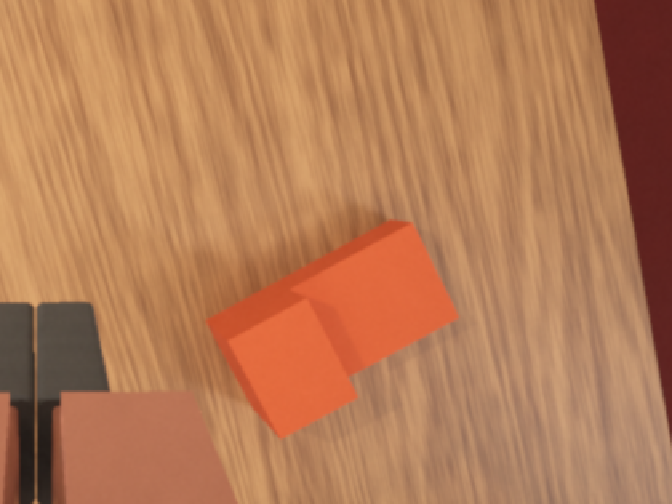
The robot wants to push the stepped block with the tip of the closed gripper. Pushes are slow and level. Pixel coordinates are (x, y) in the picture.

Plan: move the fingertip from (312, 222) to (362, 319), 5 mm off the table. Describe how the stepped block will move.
It slides, and turns clockwise by about 25° (seen from above).

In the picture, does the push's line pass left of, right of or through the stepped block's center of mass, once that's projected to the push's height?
Right of it

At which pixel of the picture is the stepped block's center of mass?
(316, 331)
